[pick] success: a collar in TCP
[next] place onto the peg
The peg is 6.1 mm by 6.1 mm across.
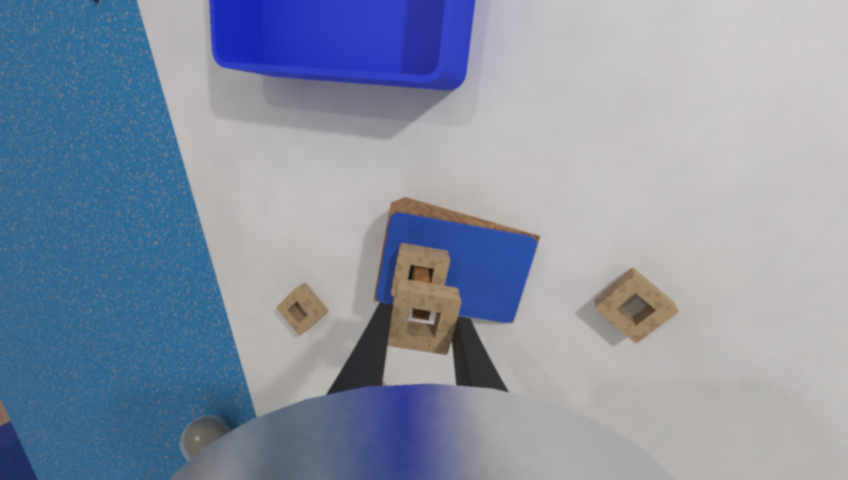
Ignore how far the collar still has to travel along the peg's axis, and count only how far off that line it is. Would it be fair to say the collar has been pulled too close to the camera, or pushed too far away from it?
pulled
